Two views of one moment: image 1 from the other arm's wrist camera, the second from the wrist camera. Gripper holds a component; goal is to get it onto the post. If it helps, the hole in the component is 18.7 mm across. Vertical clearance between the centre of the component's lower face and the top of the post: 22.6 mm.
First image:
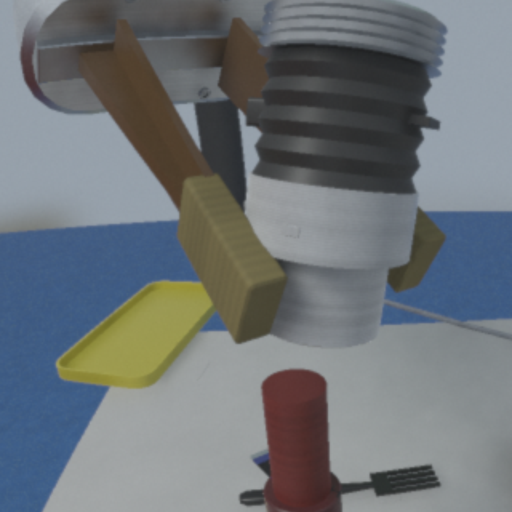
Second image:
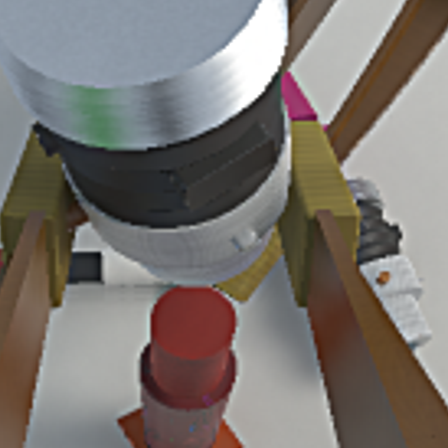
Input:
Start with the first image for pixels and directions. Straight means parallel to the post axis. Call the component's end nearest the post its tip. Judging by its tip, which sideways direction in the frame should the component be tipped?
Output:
Right
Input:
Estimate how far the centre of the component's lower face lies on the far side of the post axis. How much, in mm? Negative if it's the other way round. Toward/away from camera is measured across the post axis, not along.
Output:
-11
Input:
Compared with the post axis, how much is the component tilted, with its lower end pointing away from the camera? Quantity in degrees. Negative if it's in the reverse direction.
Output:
-5
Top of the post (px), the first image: (293, 385)
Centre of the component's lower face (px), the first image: (317, 323)
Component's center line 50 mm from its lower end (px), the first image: (345, 97)
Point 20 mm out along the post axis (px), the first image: (289, 315)
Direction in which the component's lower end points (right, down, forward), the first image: [-0.13, 0.95, 0.27]
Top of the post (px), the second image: (193, 320)
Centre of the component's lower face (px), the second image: (199, 220)
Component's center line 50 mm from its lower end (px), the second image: (153, 62)
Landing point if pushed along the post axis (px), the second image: (194, 266)
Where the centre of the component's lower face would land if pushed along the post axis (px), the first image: (321, 407)
